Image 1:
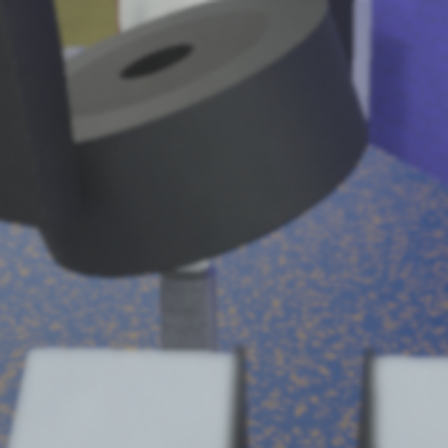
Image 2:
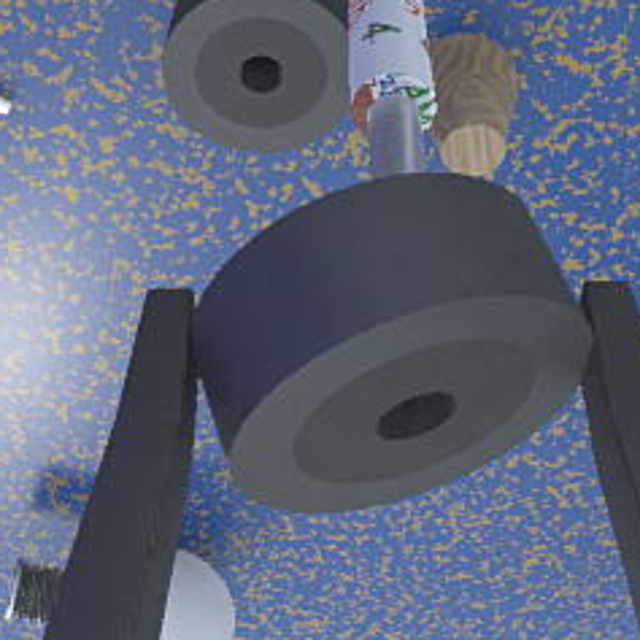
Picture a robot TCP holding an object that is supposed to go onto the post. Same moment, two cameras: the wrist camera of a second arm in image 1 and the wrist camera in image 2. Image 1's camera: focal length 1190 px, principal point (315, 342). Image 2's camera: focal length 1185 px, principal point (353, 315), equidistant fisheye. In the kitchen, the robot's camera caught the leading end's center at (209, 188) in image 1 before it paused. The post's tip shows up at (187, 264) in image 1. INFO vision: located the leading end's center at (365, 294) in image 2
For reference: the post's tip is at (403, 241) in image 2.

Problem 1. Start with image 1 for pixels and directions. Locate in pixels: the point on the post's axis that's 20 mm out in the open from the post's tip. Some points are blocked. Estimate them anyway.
(184, 125)

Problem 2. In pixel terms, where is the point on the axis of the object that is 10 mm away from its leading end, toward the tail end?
(183, 125)

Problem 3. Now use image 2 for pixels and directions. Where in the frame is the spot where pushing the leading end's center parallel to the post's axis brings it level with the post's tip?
(364, 245)

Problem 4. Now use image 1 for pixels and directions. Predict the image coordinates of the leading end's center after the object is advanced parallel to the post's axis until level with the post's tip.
(210, 253)

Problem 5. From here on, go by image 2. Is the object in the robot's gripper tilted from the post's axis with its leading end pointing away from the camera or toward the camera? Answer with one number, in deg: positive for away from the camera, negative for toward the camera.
-13

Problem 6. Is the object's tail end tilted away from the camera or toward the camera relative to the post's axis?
Away

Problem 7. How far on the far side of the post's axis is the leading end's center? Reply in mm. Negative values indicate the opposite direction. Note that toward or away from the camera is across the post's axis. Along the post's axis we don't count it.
+0.2
